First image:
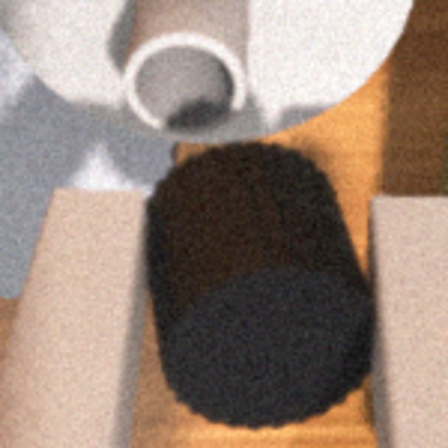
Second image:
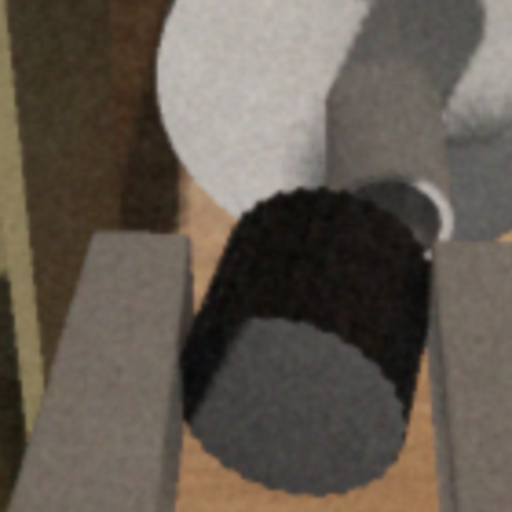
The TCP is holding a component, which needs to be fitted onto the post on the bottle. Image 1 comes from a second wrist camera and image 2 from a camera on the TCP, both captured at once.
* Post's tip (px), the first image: [184, 86]
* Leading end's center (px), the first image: [239, 219]
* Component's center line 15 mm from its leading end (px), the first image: [271, 346]
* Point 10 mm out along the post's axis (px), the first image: [178, 152]
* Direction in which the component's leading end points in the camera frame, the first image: [-0.09, -0.50, 0.86]
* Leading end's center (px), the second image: [328, 273]
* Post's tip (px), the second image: [388, 223]
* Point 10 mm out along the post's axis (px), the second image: [392, 298]
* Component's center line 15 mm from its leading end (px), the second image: [289, 404]
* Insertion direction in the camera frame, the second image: [0.10, -0.50, 0.86]
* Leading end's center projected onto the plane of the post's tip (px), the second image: [329, 178]
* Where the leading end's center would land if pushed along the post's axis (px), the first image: [242, 130]
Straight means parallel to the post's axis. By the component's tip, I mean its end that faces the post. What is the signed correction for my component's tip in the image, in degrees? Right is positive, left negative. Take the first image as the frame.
10.9°
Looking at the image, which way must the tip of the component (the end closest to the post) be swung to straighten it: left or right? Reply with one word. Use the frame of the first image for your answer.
right
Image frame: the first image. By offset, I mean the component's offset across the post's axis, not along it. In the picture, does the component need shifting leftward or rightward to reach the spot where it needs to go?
It needs shifting leftward.
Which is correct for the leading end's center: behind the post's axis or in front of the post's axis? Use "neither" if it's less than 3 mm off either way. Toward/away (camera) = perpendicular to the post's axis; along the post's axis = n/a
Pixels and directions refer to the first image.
Behind
